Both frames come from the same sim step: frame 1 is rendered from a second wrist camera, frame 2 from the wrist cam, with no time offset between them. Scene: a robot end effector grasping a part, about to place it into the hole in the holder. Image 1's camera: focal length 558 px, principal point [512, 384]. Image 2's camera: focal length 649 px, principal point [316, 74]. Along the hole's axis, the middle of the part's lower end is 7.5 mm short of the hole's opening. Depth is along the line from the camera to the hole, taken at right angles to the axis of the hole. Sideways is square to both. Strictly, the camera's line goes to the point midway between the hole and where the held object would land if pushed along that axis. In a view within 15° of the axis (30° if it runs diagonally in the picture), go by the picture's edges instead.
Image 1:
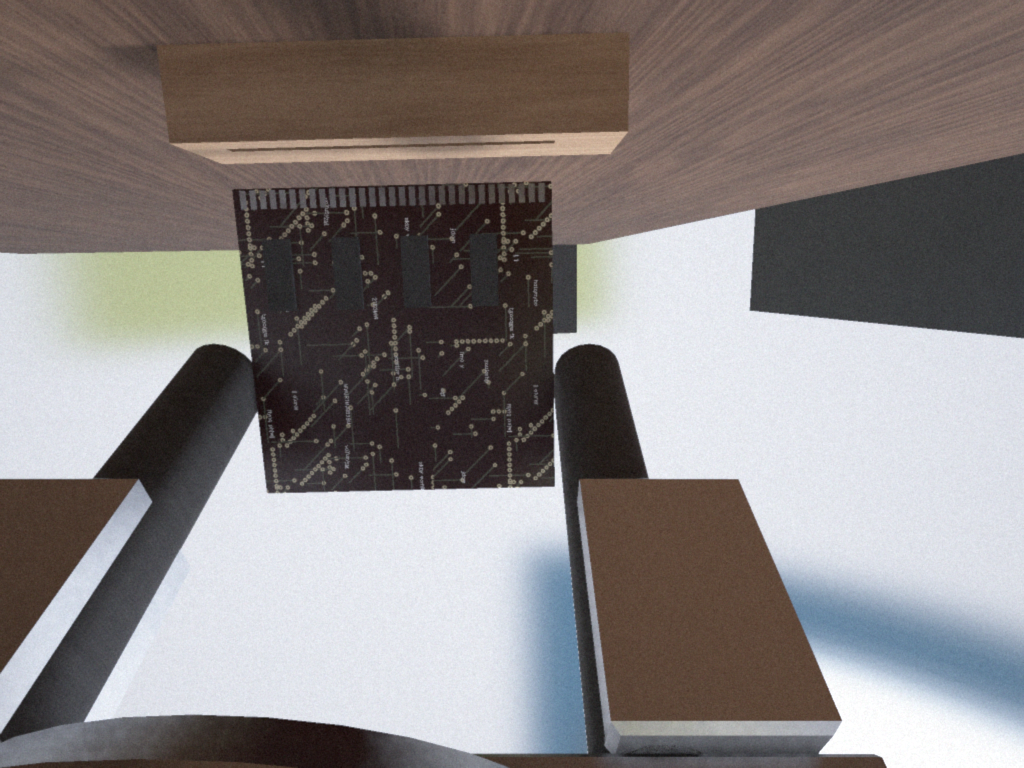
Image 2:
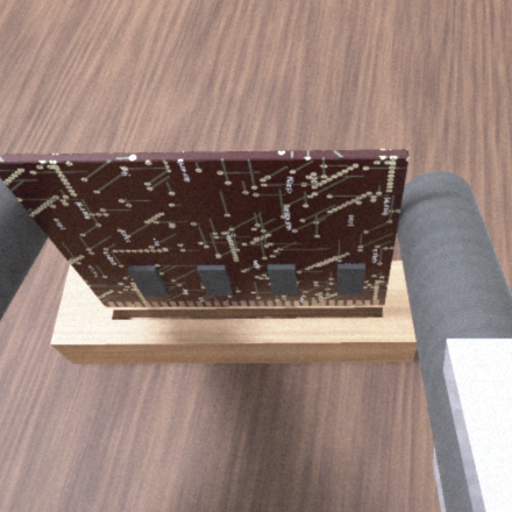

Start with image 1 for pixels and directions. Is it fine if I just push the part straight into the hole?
Yes. It's lined up and straight, so slide it straight in.
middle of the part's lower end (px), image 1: [392, 185]
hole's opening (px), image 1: [391, 146]
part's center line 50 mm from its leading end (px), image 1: [407, 425]
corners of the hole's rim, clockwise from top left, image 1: [227, 149], [553, 140], [552, 143], [233, 151]
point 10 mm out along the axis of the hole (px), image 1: [395, 198]
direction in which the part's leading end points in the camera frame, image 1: [-0.02, -0.98, -0.19]
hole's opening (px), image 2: [247, 313]
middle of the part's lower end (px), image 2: [244, 303]
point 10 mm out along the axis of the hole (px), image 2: [242, 298]
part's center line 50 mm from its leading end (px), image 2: [212, 201]
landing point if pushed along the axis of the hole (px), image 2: [248, 314]
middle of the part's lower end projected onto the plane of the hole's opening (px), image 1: [390, 146]
